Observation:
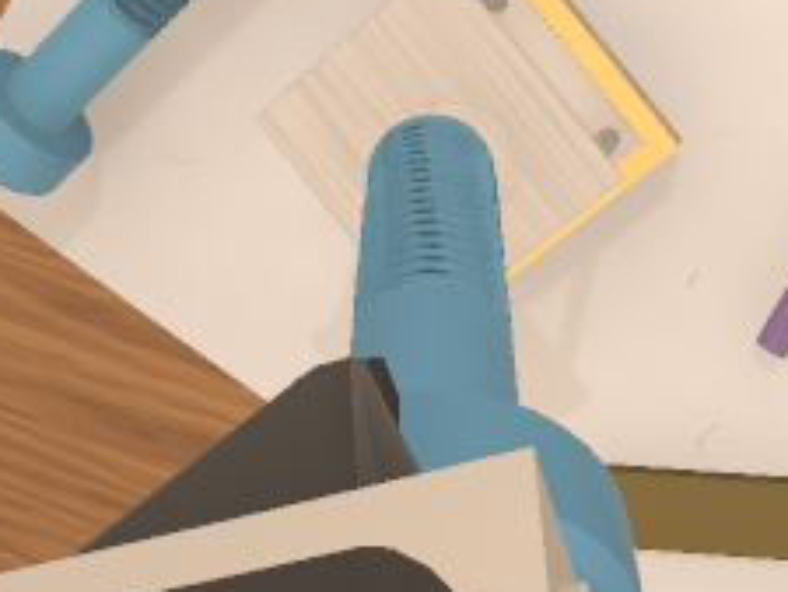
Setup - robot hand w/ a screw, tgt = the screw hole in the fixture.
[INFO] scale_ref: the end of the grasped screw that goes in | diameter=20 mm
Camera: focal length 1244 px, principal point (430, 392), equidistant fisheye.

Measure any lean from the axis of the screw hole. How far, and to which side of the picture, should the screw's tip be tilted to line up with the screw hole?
12° to the right

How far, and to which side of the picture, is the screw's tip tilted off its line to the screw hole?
12° to the left

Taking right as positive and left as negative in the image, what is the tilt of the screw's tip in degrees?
-12°

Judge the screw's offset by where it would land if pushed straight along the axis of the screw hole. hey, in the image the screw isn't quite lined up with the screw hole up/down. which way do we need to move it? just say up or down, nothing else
down

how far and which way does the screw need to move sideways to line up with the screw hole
2 mm left

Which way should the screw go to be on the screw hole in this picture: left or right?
left

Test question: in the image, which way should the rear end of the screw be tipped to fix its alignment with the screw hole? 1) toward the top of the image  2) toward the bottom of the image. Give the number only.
1

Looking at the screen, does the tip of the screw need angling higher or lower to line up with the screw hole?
Lower

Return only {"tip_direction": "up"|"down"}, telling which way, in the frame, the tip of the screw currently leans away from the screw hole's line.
{"tip_direction": "up"}
